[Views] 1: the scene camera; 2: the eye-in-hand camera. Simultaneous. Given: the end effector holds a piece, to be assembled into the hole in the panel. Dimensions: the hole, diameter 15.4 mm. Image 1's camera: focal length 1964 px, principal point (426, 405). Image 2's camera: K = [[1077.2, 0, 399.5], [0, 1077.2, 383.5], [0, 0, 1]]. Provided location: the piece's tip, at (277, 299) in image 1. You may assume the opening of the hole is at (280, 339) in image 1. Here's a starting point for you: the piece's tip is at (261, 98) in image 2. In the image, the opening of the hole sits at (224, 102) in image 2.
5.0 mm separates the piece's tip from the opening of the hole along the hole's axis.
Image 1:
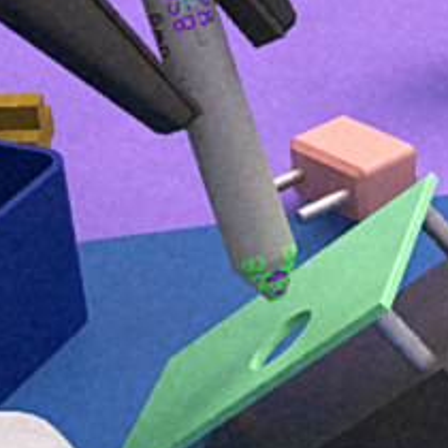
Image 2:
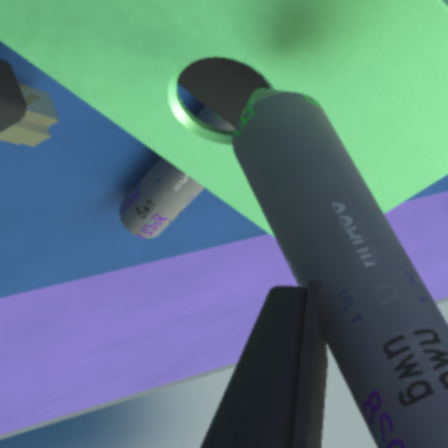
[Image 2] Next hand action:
Tilt the piece's rear end 25.2° left and 8.9° farther from the camera, pivoting on its leading end. Shift the piece 5.2 mm left and 7.1 mm farther from the camera. Then push it straight in.
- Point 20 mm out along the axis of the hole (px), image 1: (215, 272)
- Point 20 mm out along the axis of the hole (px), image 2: (202, 194)
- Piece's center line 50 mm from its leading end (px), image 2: (390, 341)
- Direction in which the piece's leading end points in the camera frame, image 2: [-0.39, -0.74, 0.54]
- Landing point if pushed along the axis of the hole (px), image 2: (265, 76)
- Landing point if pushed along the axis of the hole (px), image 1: (293, 315)
